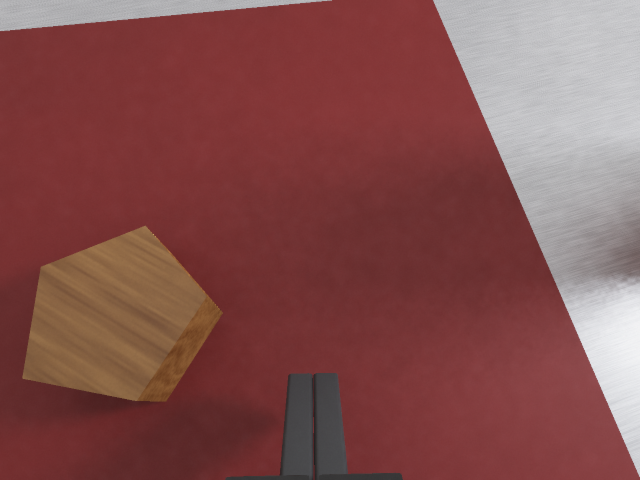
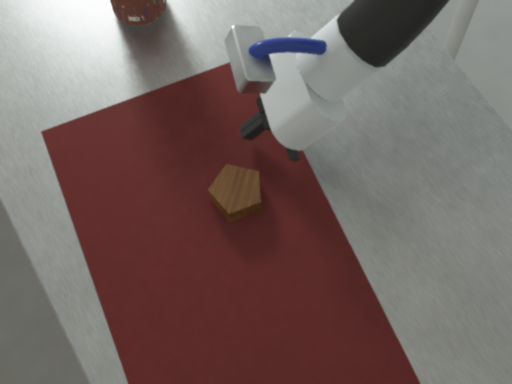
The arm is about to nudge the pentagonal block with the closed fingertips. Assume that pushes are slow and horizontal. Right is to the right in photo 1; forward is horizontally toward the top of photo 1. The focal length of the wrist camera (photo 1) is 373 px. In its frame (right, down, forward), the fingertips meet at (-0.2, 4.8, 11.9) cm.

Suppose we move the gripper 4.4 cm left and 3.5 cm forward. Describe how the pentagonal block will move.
It slides, and turns counterclockwise by about 25° (seen from above).
